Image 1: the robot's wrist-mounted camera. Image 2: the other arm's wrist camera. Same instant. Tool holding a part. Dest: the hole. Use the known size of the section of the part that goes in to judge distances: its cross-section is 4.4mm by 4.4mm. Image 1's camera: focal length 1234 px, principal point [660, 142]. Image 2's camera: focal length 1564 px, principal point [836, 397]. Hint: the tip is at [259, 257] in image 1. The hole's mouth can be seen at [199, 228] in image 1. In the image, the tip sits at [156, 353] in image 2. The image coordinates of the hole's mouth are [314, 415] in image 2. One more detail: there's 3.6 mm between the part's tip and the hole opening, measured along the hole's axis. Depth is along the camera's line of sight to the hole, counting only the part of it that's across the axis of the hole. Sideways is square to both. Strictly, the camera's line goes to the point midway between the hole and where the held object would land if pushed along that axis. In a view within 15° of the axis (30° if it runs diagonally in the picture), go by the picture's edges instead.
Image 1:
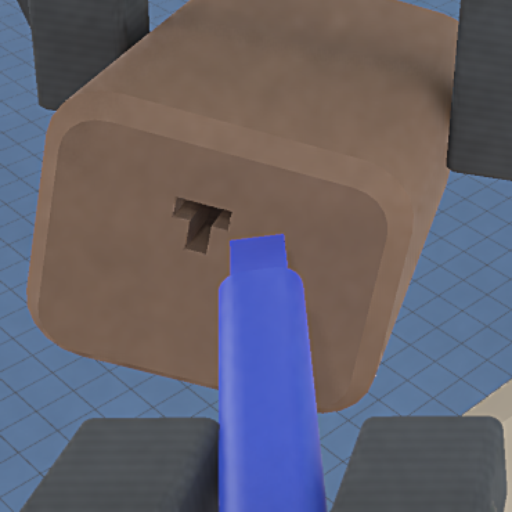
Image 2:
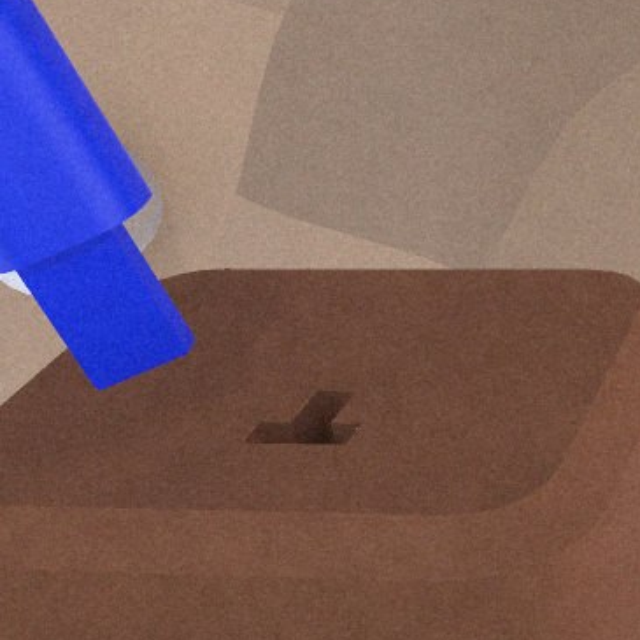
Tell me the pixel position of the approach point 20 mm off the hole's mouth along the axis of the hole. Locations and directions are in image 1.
[105, 353]
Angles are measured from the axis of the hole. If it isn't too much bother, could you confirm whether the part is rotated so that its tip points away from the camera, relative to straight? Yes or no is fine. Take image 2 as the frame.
No
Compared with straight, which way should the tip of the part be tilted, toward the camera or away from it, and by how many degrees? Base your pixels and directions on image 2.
Away from the camera, 10°
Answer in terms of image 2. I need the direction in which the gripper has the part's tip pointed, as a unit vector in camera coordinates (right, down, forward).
[0.36, 0.83, 0.43]
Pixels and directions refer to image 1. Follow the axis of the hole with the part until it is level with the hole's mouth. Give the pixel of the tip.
[271, 238]
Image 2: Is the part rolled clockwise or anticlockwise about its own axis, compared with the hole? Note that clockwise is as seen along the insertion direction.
Anticlockwise
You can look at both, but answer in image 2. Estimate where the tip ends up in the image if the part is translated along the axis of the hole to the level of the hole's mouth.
[177, 423]
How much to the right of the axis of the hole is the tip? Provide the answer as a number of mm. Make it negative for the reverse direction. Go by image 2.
-5.8
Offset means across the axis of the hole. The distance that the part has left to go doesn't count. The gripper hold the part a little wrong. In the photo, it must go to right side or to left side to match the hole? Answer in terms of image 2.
Right side
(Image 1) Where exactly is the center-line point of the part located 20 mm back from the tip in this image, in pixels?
[268, 405]
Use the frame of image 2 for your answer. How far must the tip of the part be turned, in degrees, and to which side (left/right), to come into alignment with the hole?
15 degrees, left
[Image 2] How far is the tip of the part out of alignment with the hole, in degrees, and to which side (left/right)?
15 degrees, right
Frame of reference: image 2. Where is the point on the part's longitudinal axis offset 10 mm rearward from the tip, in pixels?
[25, 153]
